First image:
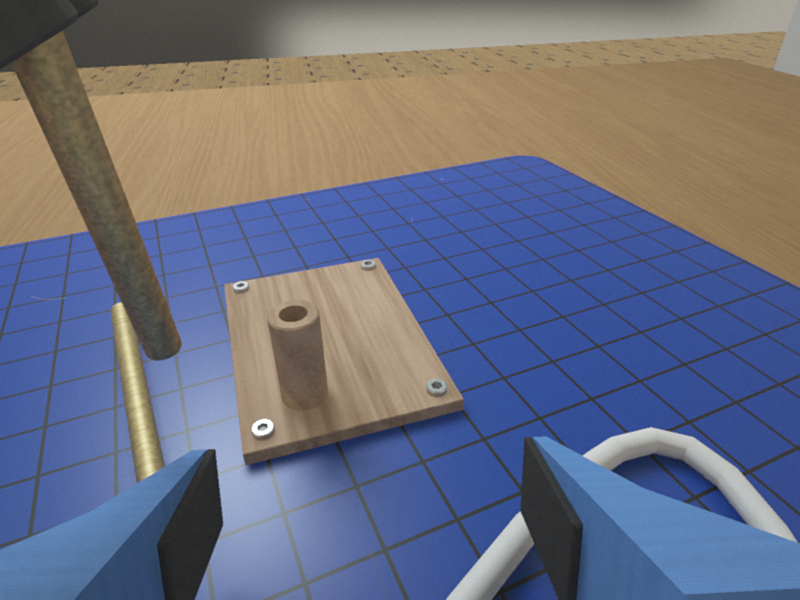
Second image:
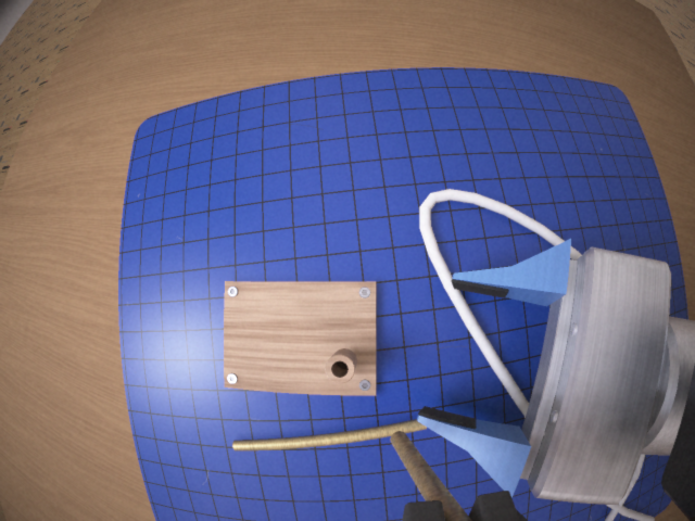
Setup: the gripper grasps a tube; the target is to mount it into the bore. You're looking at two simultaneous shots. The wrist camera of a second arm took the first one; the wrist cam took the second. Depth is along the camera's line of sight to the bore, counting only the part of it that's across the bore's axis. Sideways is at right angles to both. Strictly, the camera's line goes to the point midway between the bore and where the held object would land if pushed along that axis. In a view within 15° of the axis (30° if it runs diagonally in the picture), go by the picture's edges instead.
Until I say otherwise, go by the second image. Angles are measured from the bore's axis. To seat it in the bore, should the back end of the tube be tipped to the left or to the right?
left

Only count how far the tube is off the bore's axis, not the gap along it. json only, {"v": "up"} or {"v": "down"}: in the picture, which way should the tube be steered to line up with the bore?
{"v": "up"}

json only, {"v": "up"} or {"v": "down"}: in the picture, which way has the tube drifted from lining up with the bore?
{"v": "down"}

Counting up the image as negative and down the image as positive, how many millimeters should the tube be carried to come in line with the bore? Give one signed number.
-25 mm

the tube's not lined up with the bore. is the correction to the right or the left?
to the left
